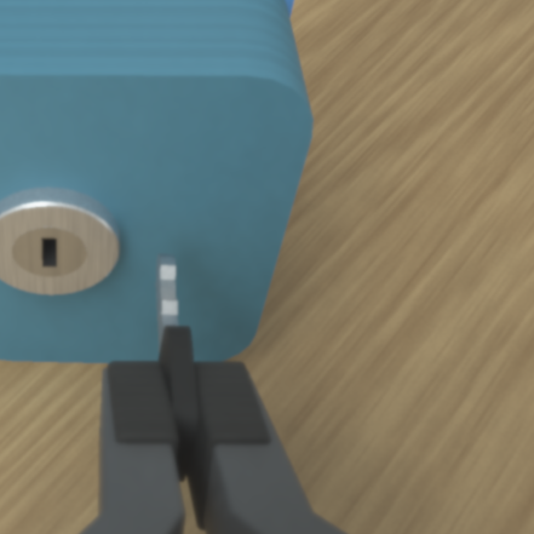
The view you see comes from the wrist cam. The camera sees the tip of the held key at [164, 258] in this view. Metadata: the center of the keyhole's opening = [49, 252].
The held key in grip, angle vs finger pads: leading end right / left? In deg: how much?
Right, 2°
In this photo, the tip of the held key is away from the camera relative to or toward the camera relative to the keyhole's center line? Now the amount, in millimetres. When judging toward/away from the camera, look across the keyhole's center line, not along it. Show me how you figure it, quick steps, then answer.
Leading end at [164, 258], keyhole at [49, 252]
Gap along the axis ≈ 3.6 mm
Pushed straight in, it lands at [163, 243]
Its miss has a component of 8.3 px toward the camera
Scale that way ≈ 3.66 px/mm
Offset = 8.3 / 3.66 = 2.3 mm
Answer: Toward, 2.3 mm
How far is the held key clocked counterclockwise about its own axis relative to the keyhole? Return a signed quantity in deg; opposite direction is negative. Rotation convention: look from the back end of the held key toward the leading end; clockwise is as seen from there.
-2
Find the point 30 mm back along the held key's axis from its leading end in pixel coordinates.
[174, 403]
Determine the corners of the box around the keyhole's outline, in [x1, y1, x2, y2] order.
[41, 237, 57, 266]
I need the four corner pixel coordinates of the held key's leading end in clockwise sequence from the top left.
[158, 253], [172, 254], [170, 262], [156, 262]
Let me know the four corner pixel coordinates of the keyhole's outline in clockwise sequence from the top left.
[41, 237], [56, 238], [57, 266], [42, 266]
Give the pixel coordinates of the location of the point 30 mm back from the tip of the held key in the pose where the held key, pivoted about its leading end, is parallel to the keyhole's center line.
[173, 405]
